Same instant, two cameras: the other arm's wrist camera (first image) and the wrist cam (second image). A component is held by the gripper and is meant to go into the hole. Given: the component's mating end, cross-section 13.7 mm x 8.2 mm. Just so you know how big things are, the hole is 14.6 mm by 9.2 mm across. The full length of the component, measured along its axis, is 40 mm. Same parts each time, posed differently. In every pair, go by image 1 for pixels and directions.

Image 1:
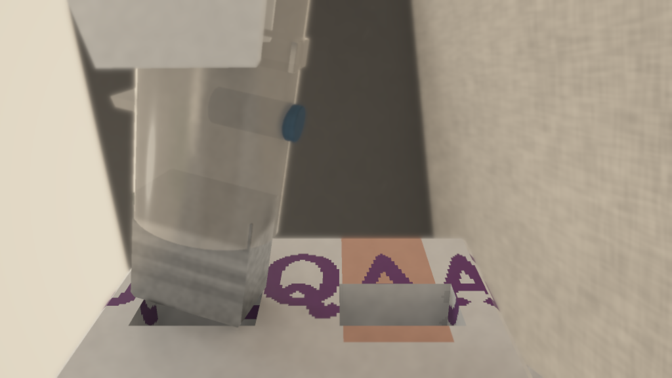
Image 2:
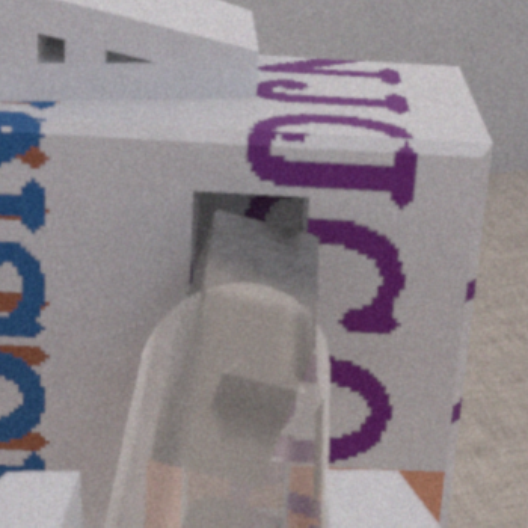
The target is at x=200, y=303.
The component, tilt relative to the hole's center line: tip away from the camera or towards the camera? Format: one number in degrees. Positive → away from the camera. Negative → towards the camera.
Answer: 4
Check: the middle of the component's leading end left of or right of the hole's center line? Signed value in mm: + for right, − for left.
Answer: 0
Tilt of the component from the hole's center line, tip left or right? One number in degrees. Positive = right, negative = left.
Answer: -9
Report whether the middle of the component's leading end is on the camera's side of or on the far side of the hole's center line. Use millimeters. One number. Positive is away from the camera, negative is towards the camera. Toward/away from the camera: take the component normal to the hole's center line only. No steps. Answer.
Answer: 0
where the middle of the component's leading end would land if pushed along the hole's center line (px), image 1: x=201, y=304
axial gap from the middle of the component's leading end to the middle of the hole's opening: 1 mm

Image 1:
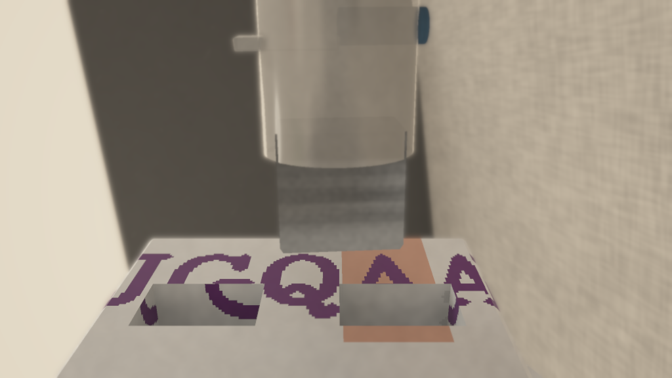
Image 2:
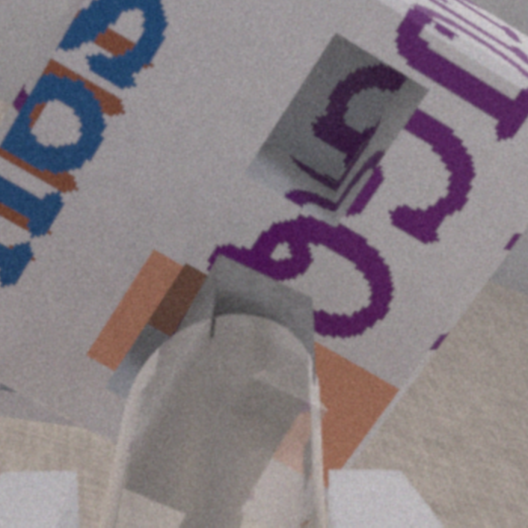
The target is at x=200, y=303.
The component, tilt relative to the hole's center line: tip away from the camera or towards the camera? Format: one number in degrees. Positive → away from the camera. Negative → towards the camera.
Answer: -3
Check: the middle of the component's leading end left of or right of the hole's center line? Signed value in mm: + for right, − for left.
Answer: 17
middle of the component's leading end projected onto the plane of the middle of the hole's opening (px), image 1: x=339, y=300
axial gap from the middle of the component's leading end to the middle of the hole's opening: 9 mm

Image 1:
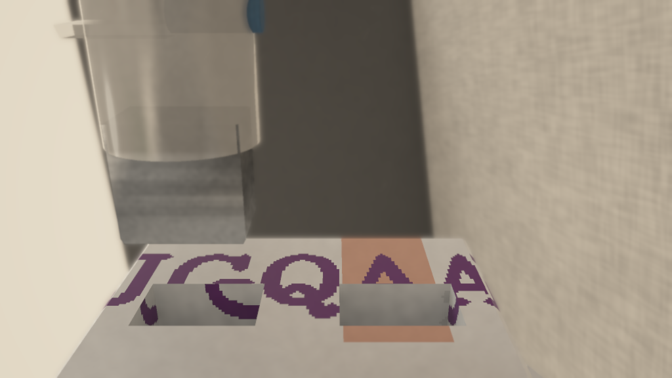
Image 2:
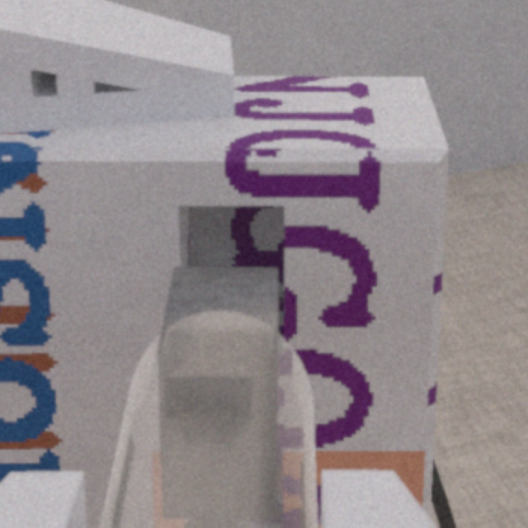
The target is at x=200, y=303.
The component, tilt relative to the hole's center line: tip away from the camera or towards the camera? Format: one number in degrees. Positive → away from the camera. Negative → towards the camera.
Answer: 0
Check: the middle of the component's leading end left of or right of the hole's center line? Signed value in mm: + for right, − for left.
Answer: 0
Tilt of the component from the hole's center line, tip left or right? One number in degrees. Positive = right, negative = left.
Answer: 0
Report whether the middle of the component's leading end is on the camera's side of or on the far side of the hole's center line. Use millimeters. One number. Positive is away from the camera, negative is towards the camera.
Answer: 0
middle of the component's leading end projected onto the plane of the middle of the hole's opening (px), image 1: x=200, y=303
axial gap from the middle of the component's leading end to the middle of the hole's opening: 10 mm
